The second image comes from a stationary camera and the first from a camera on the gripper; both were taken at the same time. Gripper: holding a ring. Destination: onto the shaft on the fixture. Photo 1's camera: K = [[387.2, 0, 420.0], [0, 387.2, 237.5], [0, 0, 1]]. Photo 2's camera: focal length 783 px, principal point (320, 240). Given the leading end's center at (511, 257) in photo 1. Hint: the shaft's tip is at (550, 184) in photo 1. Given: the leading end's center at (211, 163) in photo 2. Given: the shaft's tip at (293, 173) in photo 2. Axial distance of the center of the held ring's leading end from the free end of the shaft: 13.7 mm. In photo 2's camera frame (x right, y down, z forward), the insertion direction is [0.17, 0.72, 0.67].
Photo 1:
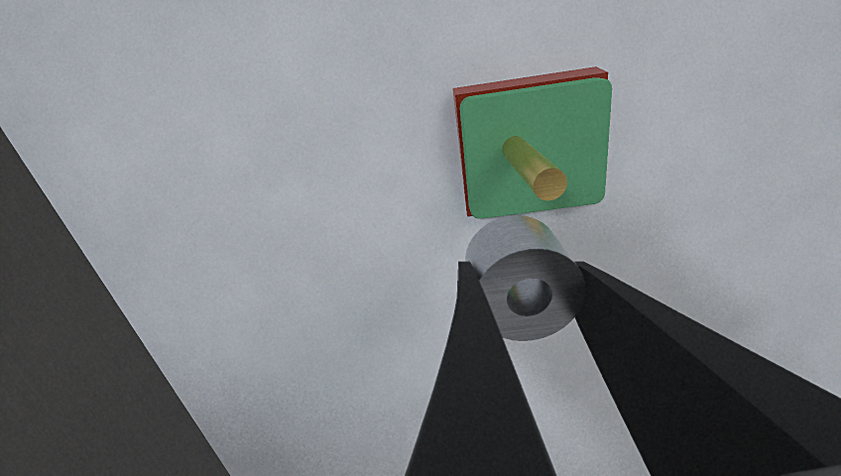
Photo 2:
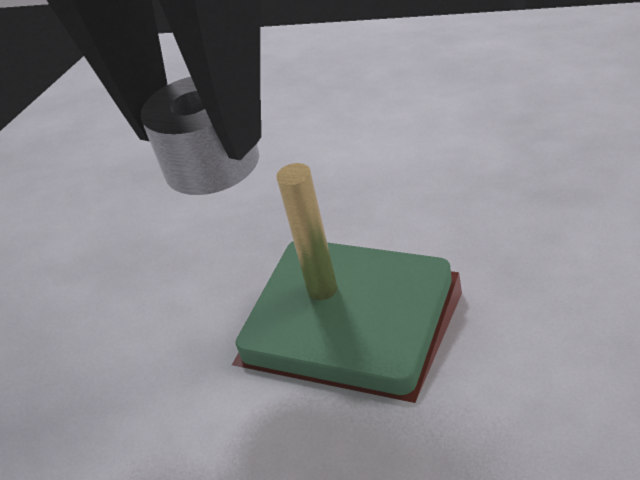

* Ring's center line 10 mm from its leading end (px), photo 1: (519, 276)
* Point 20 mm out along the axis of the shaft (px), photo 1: (574, 209)
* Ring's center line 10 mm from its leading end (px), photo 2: (201, 133)
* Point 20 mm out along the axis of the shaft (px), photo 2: (278, 115)
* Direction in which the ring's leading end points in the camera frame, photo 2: [0.17, 0.72, 0.67]
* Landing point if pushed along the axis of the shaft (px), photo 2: (224, 202)
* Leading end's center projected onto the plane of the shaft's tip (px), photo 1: (502, 236)

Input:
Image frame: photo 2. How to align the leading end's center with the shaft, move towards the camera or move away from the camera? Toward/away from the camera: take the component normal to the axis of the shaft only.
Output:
Away

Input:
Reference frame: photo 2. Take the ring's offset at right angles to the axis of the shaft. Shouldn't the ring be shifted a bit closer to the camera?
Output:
No

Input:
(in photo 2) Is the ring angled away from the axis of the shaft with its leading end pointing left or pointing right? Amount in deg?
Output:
0°
